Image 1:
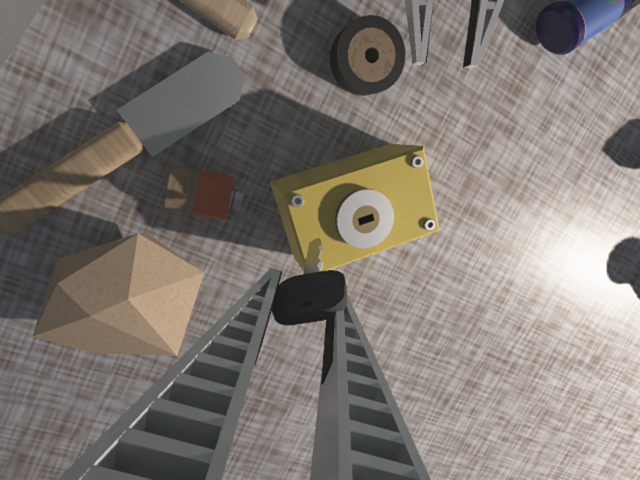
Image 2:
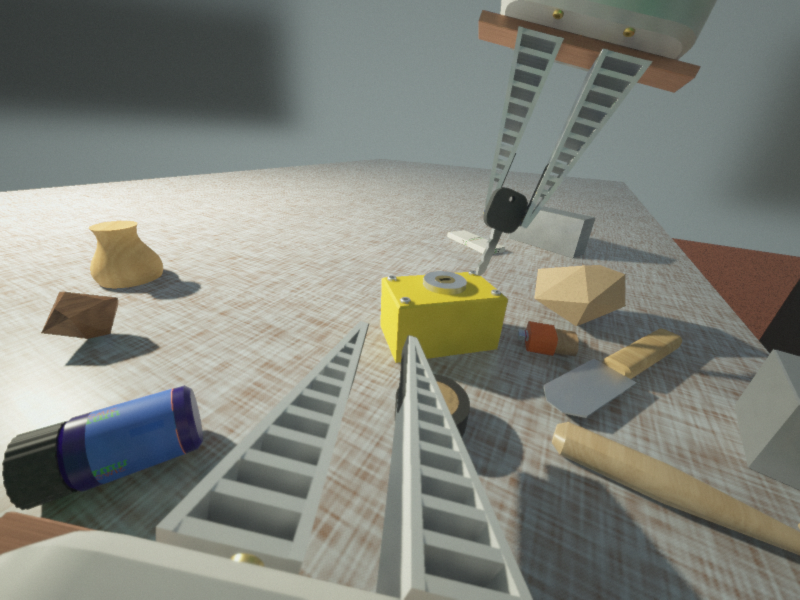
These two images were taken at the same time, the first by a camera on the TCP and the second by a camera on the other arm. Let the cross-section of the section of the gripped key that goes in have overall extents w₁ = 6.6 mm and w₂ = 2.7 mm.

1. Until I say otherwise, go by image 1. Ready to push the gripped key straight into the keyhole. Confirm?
Not yet. Tilt the gripped key's rear end 17° right and 11° up in the image, pivoting on its tip. Move the gripped key 21.9 mm right and 8.2 mm up in the image. Then push it straight in.
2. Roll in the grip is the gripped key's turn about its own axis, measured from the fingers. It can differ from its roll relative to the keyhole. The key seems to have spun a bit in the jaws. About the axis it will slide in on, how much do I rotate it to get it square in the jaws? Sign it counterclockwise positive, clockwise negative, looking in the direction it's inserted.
-31°
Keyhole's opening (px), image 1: [366, 219]
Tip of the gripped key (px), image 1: [318, 241]
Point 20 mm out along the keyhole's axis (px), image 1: [383, 229]
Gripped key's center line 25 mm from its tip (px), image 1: [313, 270]
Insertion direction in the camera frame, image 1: [-0.24, -0.24, 0.94]
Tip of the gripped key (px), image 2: [477, 274]
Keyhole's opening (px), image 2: [445, 279]
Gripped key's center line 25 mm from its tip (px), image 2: [493, 237]
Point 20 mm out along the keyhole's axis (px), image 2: [448, 248]
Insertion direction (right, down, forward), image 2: [-0.05, 0.89, 0.45]
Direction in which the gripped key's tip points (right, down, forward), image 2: [-0.34, 0.91, 0.25]
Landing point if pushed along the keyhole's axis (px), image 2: [477, 275]
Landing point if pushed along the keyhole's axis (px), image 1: [317, 240]
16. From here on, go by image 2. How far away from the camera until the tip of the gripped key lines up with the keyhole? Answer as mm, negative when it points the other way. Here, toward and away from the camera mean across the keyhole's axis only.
-12.8
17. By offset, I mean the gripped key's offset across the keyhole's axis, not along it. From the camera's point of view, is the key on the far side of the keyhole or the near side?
The far side
